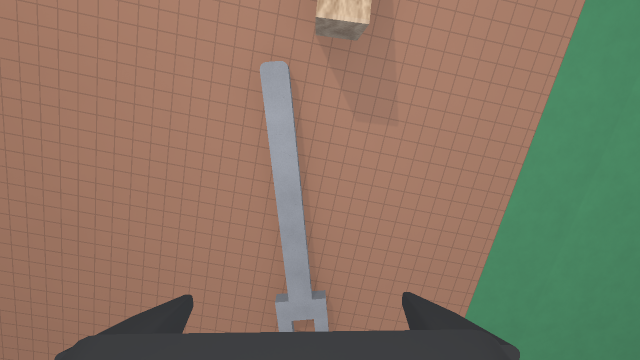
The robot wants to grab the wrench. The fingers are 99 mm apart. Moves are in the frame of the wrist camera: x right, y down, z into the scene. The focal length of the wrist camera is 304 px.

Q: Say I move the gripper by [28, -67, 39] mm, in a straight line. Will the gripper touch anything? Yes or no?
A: No

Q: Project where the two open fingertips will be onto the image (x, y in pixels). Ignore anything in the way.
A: [266, 163] and [431, 162]

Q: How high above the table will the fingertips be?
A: 34 mm
